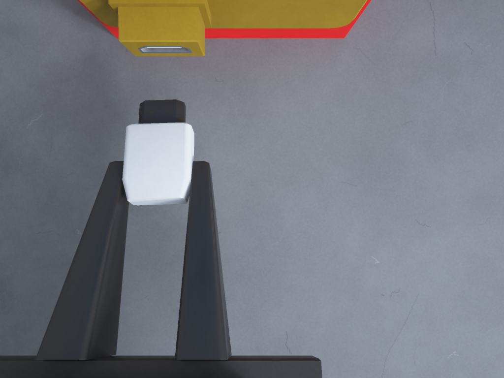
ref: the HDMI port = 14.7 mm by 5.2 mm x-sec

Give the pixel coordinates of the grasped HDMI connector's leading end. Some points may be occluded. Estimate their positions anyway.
(162, 103)

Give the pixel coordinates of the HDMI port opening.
(164, 49)

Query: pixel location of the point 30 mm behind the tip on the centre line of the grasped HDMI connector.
(158, 194)

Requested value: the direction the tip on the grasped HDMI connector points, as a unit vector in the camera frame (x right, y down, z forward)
[-0.03, -0.96, 0.29]

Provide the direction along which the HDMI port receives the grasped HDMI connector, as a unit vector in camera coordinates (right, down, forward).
[0.00, -1.00, -0.06]

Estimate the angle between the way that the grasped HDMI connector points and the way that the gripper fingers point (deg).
5 deg

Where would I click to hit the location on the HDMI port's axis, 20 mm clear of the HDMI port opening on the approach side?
(165, 114)

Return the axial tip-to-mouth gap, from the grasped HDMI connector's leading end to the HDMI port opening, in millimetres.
16.7 mm

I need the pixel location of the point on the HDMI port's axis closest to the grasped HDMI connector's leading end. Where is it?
(165, 103)

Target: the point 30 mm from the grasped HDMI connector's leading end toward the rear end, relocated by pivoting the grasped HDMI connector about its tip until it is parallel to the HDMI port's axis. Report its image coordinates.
(163, 198)

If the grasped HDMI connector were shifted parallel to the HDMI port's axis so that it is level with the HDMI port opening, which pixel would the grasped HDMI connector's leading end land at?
(161, 49)

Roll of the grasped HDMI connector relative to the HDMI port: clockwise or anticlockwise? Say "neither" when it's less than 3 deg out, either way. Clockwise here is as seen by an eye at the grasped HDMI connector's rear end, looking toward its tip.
neither

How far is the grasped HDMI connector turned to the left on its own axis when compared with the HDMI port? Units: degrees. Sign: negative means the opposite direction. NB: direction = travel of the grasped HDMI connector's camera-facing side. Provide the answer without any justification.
0

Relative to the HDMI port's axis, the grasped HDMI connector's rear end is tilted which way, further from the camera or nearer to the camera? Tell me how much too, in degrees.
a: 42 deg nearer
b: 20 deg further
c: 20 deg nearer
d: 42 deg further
c

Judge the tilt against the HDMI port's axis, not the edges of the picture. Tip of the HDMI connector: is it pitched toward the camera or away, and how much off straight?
Away, 20°

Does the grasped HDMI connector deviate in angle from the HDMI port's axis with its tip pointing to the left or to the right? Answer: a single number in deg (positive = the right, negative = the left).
+3

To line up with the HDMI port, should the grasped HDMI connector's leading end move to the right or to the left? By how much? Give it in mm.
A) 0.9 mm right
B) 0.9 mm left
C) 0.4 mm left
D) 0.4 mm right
A

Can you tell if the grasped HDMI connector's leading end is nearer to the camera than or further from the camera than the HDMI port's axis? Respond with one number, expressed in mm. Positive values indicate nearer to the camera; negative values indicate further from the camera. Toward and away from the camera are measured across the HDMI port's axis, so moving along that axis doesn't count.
+0.1

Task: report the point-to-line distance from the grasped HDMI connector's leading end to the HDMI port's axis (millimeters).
0.9 mm
